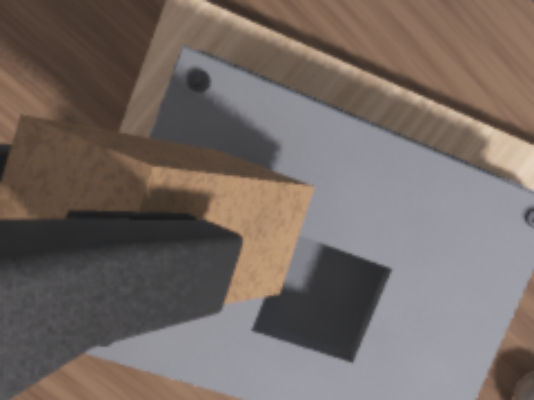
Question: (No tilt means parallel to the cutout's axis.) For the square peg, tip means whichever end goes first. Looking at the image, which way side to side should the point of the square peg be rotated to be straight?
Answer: Left

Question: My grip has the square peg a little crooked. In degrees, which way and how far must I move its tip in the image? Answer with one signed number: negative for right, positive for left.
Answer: 26.1°

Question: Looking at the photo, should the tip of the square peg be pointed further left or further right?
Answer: It should be pointed further left.

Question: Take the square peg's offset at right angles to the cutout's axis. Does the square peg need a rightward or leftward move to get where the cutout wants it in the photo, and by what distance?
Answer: Rightward, 15 mm

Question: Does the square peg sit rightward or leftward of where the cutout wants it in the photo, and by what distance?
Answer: Leftward, 15 mm

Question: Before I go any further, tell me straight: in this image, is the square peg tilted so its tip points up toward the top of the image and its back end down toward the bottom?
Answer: No

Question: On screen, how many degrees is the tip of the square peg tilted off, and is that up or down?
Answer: 11.8°, down

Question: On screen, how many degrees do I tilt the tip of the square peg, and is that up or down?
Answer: 11.8°, up

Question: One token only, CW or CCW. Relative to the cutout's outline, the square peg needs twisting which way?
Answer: CW

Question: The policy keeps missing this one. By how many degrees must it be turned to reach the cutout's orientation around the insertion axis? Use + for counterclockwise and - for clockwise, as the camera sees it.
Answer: -4.1°

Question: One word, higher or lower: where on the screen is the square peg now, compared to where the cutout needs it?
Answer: higher

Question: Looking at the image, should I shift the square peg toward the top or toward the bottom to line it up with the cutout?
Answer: Shift it toward the bottom of the image.

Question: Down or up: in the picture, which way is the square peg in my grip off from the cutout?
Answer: up
